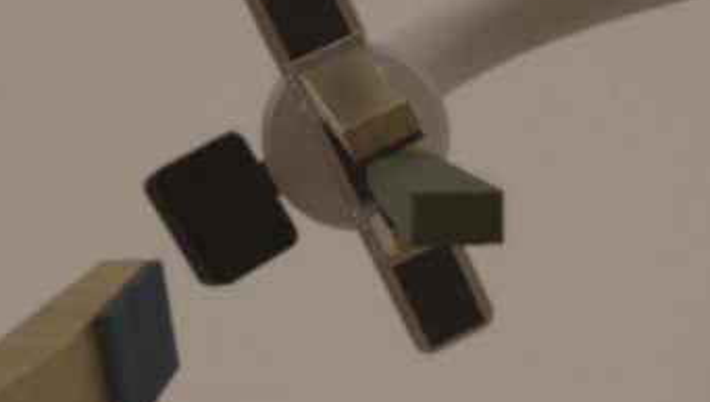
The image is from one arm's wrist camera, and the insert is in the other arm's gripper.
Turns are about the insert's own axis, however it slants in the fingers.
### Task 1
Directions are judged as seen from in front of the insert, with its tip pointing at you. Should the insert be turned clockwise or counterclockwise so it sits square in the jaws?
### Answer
Counterclockwise
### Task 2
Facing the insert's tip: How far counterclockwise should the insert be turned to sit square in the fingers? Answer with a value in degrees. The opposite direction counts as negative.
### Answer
25
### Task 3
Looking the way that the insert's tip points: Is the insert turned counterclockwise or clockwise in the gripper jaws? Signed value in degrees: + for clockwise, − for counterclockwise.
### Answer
-25
